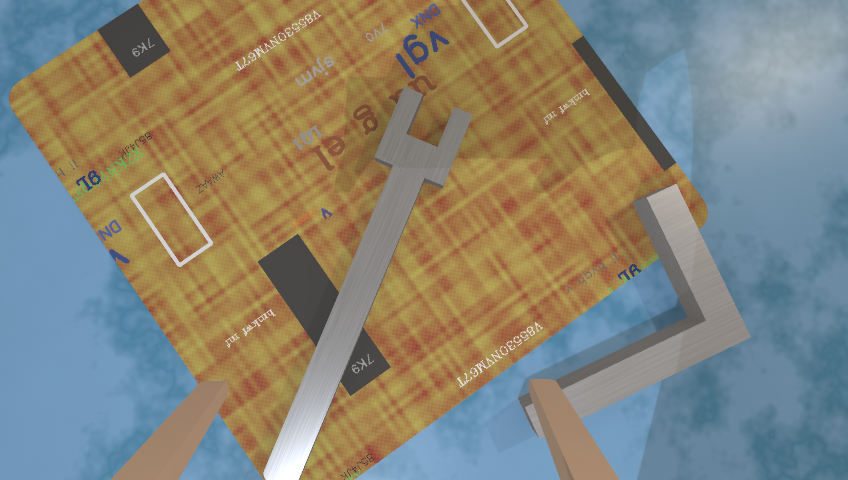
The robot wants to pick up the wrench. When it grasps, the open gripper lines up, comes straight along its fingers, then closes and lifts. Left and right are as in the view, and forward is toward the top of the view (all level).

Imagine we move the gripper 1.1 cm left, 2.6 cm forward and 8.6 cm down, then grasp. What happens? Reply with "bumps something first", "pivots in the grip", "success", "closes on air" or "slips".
closes on air

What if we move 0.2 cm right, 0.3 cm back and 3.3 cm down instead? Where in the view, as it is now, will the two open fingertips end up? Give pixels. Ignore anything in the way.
[269, 371] and [511, 370]

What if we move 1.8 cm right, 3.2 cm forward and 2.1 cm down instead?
[312, 270] and [568, 270]
